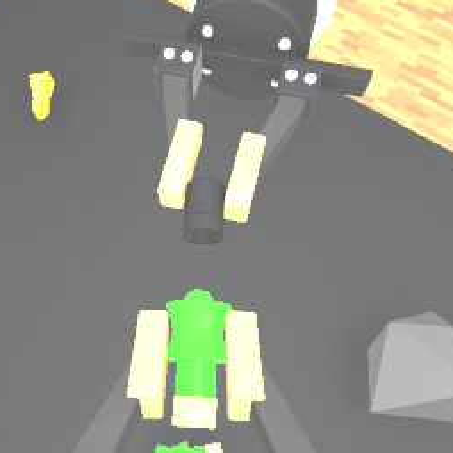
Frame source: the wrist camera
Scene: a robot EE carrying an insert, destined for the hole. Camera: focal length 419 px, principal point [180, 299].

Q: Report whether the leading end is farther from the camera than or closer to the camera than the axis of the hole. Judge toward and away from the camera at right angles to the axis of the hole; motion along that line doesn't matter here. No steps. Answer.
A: Closer
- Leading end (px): [199, 292]
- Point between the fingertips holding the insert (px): [196, 323]
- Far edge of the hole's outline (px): [202, 243]
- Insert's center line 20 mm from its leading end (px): [197, 346]
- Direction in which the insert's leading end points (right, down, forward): [0.05, -0.97, 0.25]
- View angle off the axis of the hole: 66.7°
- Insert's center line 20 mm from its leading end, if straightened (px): [197, 346]
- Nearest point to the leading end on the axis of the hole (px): [200, 300]
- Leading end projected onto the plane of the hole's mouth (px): [202, 224]
